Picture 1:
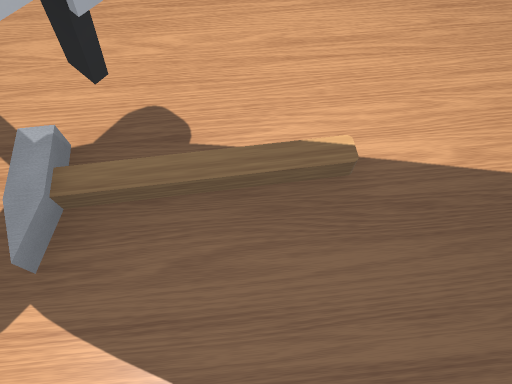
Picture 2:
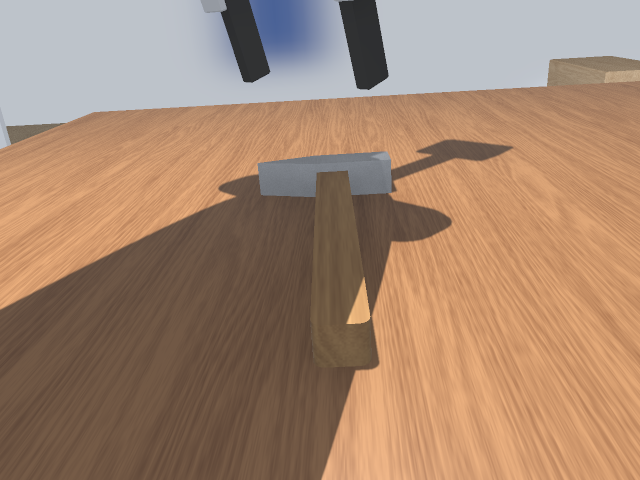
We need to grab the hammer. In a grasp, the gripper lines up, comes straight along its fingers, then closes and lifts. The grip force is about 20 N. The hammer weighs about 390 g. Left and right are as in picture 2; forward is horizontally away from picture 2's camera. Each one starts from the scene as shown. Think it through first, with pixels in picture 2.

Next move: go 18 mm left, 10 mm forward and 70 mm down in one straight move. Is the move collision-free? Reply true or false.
Path of the gripper's tip: (309, 80) to (291, 183)
Height above the table: 82 mm to 12 mm
After 64 mm, a finger hits the hammer at (345, 191).
Answer: false

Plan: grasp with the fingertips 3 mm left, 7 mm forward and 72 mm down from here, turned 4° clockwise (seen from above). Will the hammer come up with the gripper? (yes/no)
Open fingertips: (271, 174) and (361, 199)
Their height above the table: 10 mm
Way in: a finger hits the hammer at (350, 191).
Answer: no
